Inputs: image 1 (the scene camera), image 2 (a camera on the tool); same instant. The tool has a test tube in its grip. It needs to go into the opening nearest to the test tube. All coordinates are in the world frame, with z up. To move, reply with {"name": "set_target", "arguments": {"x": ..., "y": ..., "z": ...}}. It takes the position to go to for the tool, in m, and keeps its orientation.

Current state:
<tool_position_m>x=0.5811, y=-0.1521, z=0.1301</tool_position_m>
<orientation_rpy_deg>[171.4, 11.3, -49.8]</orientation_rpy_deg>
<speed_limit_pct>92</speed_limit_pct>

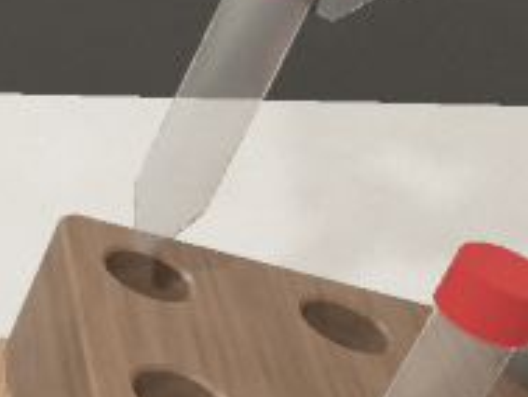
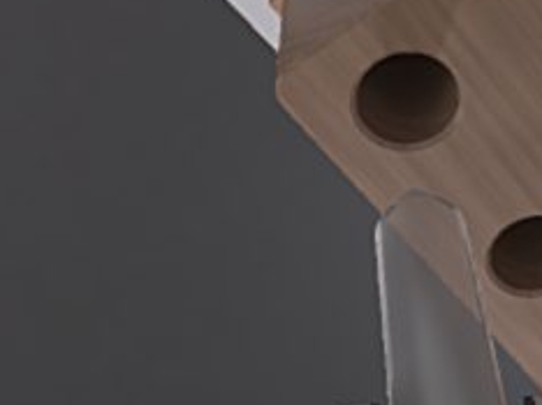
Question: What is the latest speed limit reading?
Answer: 92%
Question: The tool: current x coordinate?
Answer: 0.5811 m
